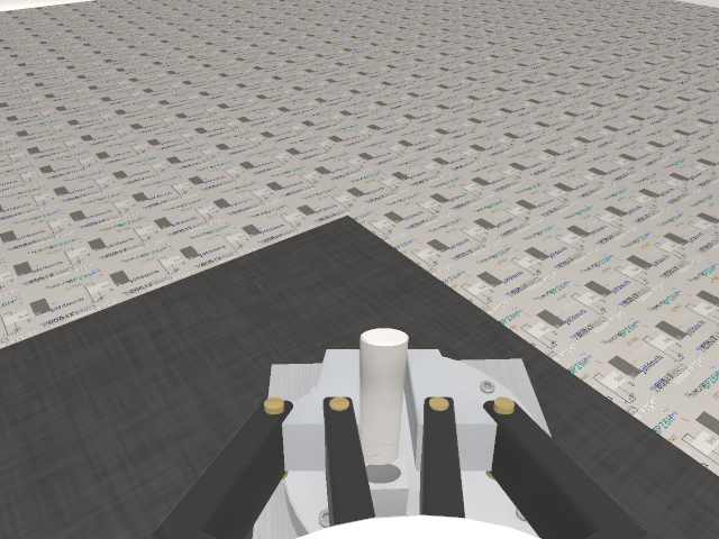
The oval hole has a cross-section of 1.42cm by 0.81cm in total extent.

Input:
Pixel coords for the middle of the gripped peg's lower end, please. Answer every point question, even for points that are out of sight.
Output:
(378, 456)
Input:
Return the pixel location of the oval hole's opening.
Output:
(380, 473)
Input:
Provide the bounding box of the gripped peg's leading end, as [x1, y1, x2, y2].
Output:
[360, 449, 396, 464]
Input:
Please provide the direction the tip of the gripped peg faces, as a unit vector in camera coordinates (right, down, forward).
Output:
[-0.01, 0.80, 0.60]
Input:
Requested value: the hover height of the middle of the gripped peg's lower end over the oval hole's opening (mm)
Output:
15.6 mm
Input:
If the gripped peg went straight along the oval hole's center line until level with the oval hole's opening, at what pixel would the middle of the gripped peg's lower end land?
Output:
(376, 483)
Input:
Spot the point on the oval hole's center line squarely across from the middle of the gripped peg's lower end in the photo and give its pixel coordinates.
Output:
(382, 445)
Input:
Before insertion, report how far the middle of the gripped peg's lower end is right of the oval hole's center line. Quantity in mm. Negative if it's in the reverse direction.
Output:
-1.2
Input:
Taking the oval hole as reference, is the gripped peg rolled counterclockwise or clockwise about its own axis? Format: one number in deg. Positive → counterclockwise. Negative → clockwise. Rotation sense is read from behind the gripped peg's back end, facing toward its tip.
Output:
-2
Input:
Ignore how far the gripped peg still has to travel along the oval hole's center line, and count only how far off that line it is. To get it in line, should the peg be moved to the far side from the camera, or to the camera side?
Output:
To the far side from the camera, 4.3 mm.
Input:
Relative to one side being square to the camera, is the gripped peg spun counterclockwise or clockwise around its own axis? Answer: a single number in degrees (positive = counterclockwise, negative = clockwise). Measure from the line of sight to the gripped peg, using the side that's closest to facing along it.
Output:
5
